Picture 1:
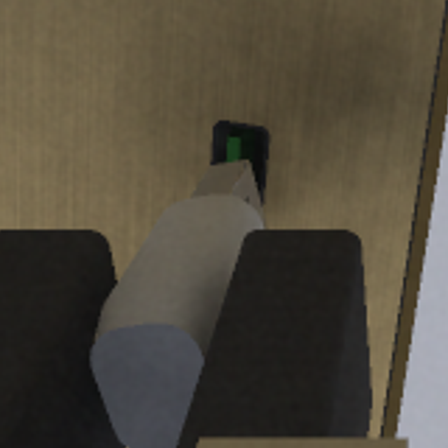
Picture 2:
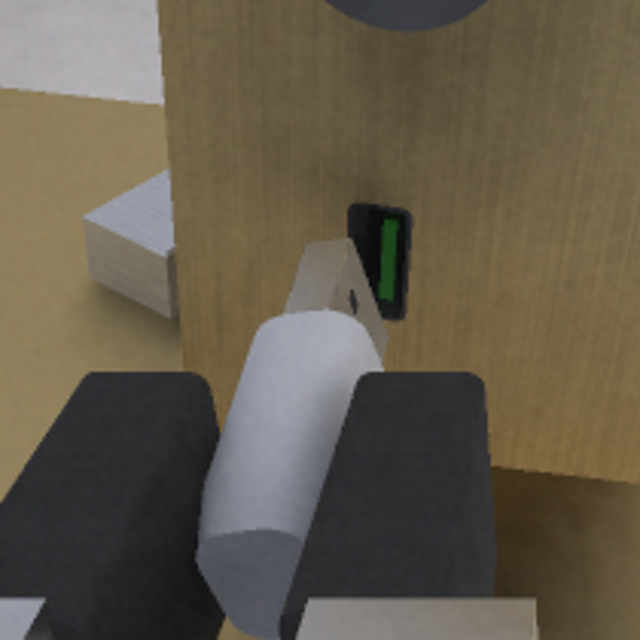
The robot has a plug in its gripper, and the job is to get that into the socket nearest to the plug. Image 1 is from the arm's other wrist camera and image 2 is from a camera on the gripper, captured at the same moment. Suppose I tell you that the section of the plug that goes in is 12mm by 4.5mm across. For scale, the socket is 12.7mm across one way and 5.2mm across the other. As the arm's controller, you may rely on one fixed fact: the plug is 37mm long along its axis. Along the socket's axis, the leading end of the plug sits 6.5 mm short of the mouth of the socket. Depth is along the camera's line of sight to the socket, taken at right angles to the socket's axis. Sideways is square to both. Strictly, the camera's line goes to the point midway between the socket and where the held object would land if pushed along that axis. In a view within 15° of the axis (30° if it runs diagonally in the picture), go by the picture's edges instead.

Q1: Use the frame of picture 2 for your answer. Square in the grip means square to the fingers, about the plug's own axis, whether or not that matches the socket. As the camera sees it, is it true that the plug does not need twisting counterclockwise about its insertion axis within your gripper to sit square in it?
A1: Yes

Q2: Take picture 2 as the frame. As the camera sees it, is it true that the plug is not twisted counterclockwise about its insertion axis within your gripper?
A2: No

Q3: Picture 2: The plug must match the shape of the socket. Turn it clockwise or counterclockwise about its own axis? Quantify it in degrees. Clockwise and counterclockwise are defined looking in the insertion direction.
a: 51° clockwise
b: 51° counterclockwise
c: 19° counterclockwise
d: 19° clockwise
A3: d

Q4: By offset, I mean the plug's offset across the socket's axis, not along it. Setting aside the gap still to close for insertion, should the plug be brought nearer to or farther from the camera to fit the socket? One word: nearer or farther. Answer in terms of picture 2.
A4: farther

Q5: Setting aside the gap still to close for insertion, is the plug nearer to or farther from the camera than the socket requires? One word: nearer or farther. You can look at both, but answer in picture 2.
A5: nearer

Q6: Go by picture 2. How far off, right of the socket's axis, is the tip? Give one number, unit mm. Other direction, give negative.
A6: -2

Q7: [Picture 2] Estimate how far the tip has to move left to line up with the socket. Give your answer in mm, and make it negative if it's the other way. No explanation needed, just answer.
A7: -2
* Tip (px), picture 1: [243, 214]
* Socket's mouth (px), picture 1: [237, 181]
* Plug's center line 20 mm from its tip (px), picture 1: [203, 296]
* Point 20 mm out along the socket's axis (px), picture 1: [198, 255]
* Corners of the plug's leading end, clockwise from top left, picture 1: [207, 165], [249, 158], [278, 261], [237, 268]
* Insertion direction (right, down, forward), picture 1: [0.00, -0.43, 0.90]
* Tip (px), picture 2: [348, 291]
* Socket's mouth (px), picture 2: [377, 263]
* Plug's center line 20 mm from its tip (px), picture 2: [311, 432]
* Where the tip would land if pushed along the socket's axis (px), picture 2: [358, 253]
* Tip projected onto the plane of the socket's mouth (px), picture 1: [254, 192]
